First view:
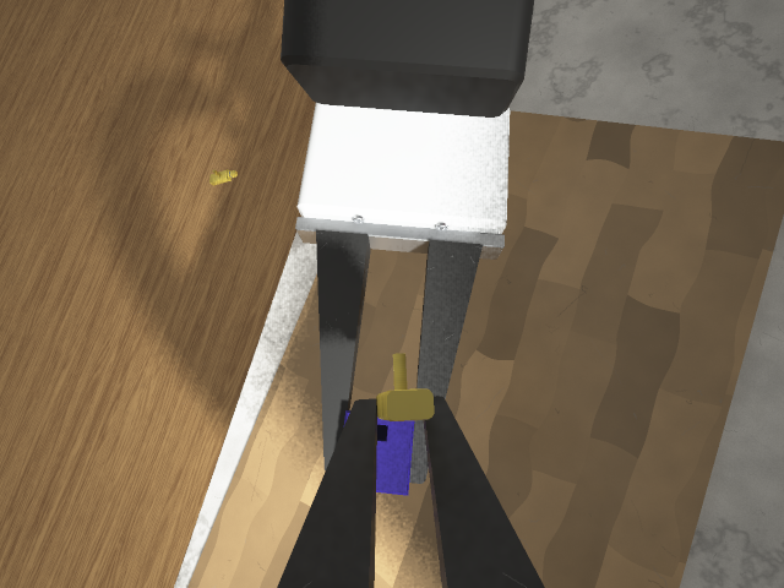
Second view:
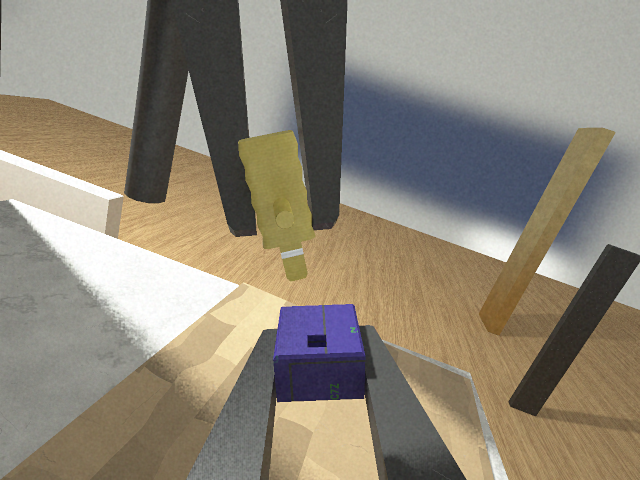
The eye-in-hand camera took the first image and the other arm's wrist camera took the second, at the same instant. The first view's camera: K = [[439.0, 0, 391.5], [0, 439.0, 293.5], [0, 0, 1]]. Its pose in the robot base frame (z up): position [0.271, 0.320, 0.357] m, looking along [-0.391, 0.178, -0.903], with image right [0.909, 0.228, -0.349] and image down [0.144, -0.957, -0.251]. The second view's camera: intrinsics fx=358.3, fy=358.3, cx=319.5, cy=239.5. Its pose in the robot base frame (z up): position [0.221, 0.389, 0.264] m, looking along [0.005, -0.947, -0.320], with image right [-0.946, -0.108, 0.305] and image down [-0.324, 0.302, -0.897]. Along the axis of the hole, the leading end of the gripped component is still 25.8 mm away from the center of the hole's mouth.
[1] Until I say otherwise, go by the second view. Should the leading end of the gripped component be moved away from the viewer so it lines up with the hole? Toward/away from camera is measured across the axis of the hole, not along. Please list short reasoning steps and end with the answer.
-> Tip at (297, 276), hole at (317, 340)
Gap along the axis ≈ 25.8 mm
Pushed straight in, it lands at (302, 363)
Its miss has a component of 22.1 px toward the viewer
Scale that way ≈ 2.39 px/mm
Offset = 22.1 / 2.39 = 9.2 mm
Answer: yes
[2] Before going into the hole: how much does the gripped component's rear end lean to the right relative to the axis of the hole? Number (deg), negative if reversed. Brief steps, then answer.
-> Tip at (297, 276)
30 mm back along its center line: (268, 149)
If it were straight, that would be at (289, 146)
The difference has a component of 21.6 px to the left
At about 4.88 px/mm, that's 21.6 / 4.88 = 4.4 mm
Its rear end leans asin(4.4 / 30) = 8° that way, so its tip points to the right
Answer: -8
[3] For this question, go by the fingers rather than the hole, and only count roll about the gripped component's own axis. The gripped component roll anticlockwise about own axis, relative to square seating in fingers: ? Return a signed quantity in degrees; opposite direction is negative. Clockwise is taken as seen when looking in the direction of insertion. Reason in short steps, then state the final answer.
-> Across its tip, its midline runs from (290, 278) to (304, 274)
Square in the fingers, that would run from (290, 278) to (304, 274)
So it's rolled about 0°
Answer: 0
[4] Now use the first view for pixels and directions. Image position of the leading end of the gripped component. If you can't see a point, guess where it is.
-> (392, 405)
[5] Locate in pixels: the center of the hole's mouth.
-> (379, 432)
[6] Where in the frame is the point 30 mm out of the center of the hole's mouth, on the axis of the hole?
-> (375, 437)
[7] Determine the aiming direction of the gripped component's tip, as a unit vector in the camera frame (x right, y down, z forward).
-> [-0.13, 0.25, 0.96]
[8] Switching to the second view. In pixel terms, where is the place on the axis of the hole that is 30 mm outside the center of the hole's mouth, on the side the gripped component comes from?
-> (313, 244)
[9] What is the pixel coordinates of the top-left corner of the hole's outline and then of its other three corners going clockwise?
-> (307, 335), (326, 334), (326, 346), (307, 347)
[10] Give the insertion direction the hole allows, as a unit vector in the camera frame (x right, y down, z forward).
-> [0.03, 0.93, 0.37]
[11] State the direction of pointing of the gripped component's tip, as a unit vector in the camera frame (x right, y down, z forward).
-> [0.17, 0.91, 0.37]
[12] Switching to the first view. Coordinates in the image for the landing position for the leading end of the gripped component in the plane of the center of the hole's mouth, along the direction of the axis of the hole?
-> (393, 406)
